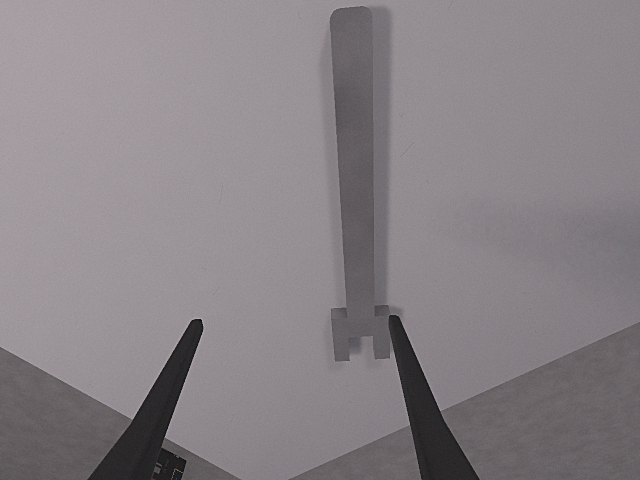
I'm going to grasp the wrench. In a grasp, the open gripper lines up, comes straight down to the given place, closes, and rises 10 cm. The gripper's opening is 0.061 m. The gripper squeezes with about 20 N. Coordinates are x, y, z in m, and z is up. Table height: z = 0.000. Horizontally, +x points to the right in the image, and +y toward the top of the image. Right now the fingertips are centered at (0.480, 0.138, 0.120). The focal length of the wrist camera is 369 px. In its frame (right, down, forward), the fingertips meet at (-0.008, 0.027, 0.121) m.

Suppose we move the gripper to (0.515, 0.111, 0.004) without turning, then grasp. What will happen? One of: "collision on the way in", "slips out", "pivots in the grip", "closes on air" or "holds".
holds
